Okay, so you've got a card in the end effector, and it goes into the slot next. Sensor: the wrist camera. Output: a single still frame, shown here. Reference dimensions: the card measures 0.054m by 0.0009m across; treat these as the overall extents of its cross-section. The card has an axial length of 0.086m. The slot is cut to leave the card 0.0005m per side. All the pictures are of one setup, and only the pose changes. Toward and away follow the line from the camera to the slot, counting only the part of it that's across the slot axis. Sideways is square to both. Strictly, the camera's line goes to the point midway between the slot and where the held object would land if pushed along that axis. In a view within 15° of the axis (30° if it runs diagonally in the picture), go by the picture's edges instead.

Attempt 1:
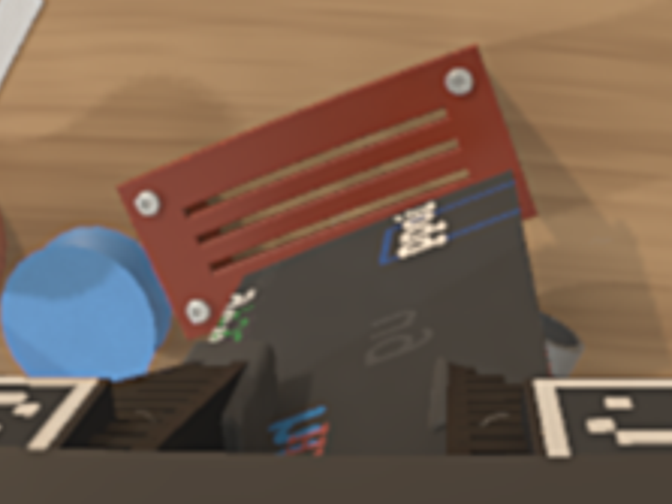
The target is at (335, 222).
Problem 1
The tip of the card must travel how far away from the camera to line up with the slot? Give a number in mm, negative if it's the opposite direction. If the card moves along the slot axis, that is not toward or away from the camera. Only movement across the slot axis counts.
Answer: 5.2
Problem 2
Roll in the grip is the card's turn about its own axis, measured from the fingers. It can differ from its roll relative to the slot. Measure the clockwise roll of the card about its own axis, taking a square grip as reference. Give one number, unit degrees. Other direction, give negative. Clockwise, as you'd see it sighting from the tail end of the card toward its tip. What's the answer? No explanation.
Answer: -22

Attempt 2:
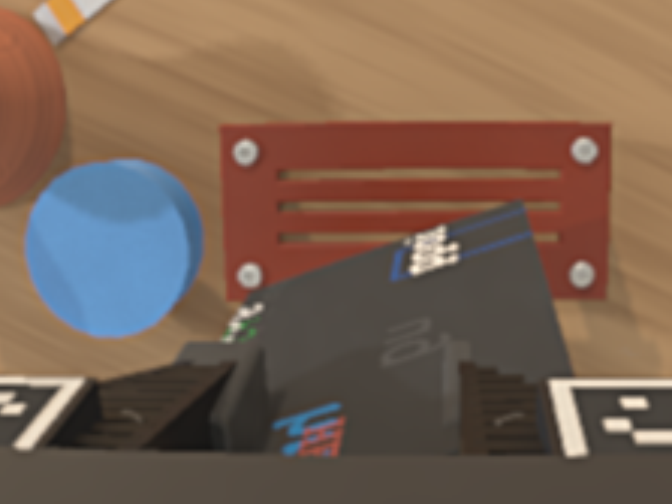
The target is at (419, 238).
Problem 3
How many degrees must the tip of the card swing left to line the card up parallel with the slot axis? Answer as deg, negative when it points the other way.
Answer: 0
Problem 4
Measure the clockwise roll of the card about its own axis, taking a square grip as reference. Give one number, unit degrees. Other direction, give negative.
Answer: -19

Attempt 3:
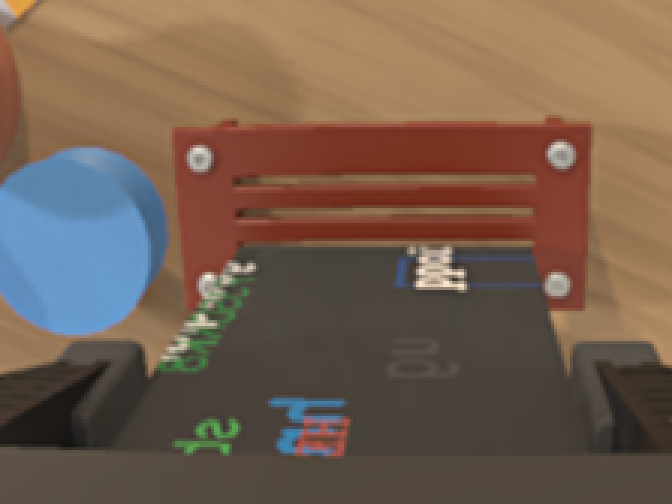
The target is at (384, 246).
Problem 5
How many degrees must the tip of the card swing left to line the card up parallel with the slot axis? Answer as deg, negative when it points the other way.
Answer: 0
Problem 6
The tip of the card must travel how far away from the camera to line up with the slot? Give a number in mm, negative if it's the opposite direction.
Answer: 0.0
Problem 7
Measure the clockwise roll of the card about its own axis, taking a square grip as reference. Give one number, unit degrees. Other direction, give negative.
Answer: 0

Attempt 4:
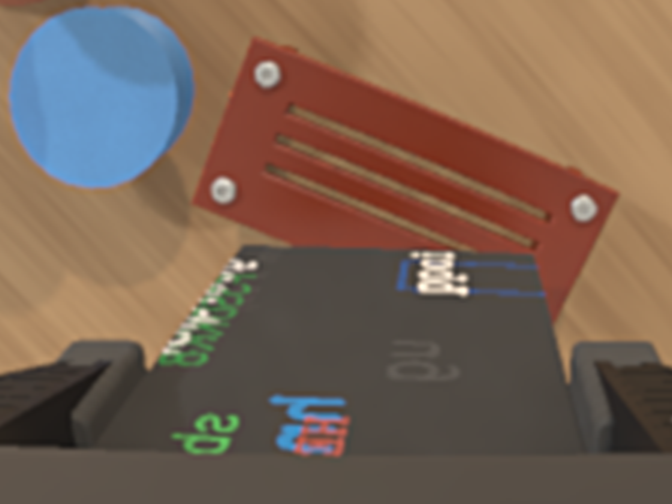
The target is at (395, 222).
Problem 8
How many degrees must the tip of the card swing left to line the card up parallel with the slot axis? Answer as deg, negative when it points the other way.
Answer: 0
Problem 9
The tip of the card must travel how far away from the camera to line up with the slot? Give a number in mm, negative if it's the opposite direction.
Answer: -2.8
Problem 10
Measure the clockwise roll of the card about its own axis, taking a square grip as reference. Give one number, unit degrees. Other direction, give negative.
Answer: 2
